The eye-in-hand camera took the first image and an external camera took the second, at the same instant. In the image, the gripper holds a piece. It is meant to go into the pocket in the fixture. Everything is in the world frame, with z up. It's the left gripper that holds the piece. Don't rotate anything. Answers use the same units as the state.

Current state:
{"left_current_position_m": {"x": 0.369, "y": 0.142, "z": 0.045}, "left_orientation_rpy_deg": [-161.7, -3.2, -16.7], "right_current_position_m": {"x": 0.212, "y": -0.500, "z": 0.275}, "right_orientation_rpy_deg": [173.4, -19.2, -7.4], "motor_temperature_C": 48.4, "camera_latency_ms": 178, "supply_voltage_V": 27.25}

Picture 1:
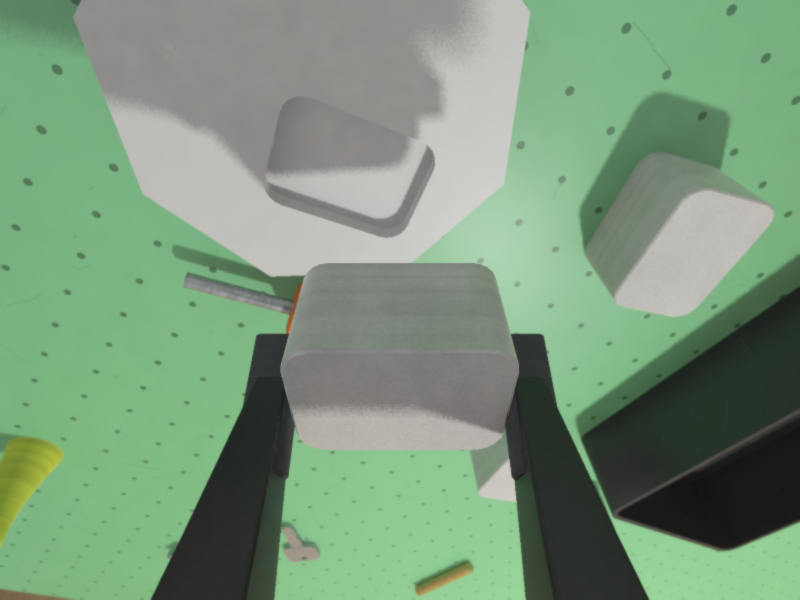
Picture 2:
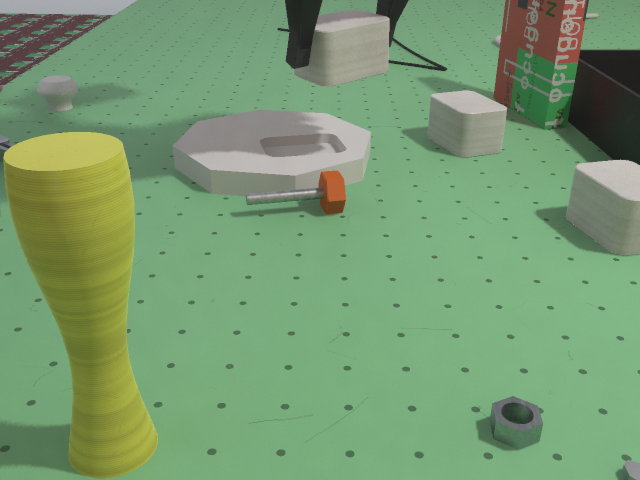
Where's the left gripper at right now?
{"x": 0.369, "y": 0.142, "z": 0.045}
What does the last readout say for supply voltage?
27.25 V
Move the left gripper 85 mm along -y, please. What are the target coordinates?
{"x": 0.369, "y": 0.057, "z": 0.045}
